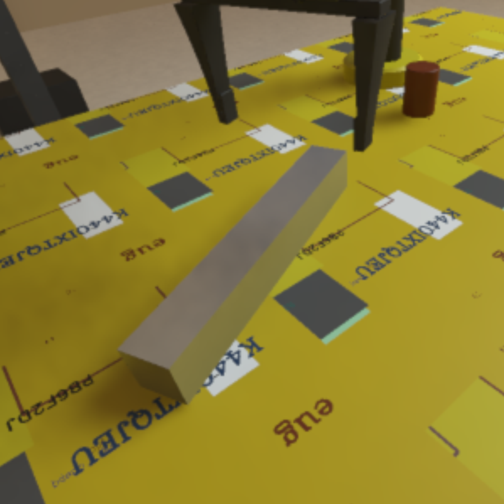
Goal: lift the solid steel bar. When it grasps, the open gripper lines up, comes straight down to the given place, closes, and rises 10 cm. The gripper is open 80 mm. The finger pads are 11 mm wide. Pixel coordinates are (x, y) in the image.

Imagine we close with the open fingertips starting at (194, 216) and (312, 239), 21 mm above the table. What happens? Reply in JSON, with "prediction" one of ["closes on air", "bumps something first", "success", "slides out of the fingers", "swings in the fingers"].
{"prediction": "success"}
